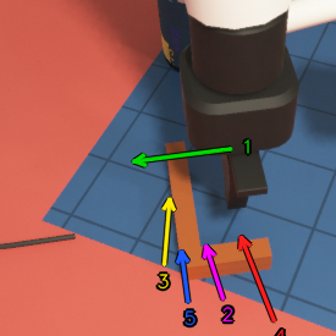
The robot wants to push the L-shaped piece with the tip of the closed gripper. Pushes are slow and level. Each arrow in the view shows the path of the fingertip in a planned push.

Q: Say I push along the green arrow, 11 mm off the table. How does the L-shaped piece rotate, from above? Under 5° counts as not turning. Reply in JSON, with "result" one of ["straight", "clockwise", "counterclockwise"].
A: {"result": "counterclockwise"}

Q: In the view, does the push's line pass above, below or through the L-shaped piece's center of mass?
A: Above it

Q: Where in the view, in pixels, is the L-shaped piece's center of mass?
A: (198, 221)

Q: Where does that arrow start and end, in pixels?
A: From (230, 148) to (134, 161)
